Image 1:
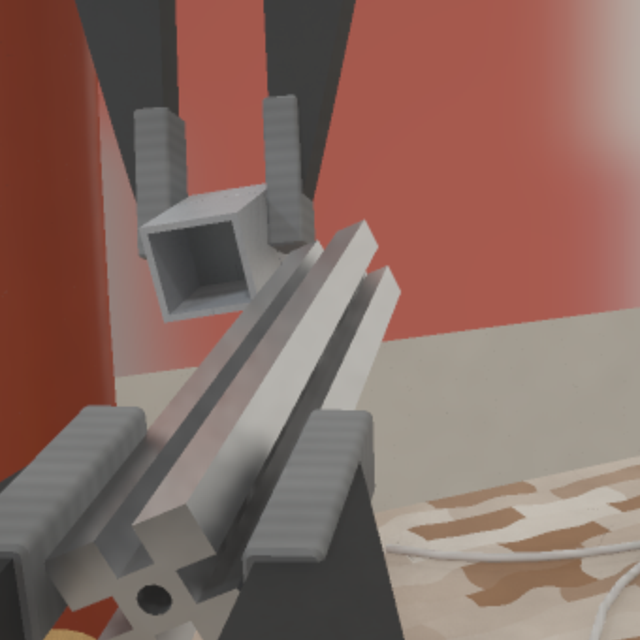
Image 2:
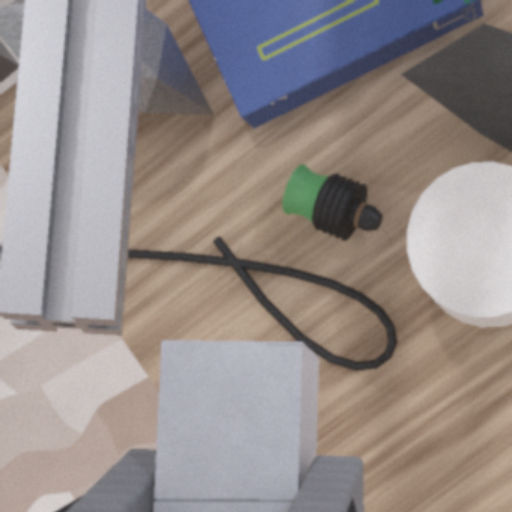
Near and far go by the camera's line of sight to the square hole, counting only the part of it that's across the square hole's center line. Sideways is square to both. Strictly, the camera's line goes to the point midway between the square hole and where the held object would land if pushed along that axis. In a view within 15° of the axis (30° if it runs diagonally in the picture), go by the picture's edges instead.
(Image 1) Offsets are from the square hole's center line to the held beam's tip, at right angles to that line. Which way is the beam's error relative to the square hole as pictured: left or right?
Right
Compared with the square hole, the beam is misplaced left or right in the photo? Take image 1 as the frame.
Right
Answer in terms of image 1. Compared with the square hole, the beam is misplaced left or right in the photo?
Right
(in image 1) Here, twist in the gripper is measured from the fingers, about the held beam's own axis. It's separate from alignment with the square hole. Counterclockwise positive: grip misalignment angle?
+24.8°
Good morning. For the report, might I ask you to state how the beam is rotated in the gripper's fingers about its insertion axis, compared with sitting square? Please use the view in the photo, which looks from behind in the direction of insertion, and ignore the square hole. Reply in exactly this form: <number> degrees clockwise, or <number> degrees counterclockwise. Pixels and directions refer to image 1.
24.8 degrees counterclockwise
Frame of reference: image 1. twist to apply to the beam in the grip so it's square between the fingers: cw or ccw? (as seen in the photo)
cw
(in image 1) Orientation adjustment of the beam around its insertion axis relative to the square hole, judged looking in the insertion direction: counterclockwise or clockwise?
clockwise
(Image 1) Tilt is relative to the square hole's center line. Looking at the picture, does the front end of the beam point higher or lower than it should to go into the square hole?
higher
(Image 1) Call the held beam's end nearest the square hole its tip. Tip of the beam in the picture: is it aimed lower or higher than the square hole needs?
higher
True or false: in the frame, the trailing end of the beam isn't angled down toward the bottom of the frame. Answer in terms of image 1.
False
